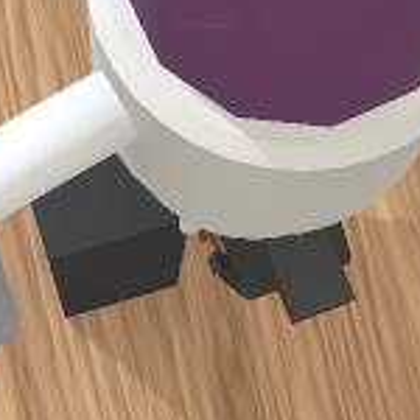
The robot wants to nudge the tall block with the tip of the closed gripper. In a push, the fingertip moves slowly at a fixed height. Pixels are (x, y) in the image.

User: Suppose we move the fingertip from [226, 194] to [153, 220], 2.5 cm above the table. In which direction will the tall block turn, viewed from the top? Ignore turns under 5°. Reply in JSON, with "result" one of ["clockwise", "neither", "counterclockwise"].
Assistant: {"result": "neither"}
